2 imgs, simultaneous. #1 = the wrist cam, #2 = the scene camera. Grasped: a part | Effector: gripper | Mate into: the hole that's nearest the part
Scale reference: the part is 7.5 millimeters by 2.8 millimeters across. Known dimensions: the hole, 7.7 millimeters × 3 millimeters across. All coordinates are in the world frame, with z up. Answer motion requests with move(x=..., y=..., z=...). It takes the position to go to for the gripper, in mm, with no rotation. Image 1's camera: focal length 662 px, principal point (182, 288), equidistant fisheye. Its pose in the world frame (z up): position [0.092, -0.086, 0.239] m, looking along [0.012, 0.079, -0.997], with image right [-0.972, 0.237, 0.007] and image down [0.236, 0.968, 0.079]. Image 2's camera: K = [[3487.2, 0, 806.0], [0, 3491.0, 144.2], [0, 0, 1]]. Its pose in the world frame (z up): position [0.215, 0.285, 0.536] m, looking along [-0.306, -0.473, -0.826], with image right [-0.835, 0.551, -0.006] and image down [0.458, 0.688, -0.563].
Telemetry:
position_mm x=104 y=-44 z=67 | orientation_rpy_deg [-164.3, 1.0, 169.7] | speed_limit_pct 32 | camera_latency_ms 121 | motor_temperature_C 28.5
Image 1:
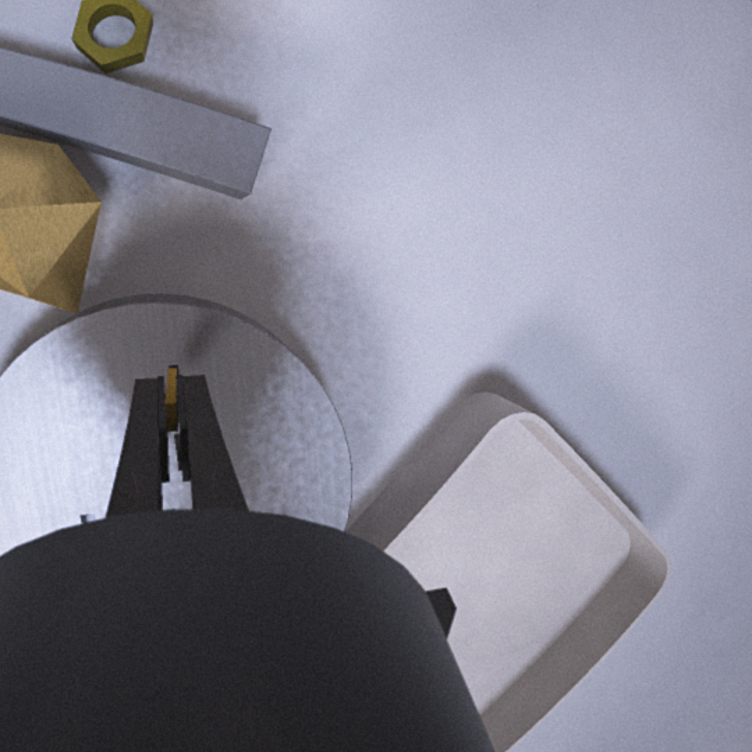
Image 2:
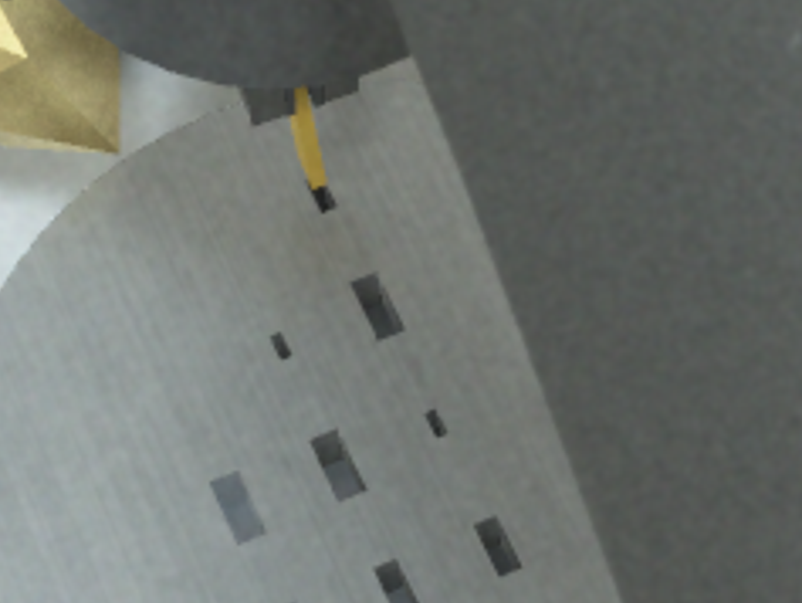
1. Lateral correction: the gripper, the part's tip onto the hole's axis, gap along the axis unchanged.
move(x=104, y=-43, z=67)

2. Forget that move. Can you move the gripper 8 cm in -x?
move(x=24, y=-44, z=67)

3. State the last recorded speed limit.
32%
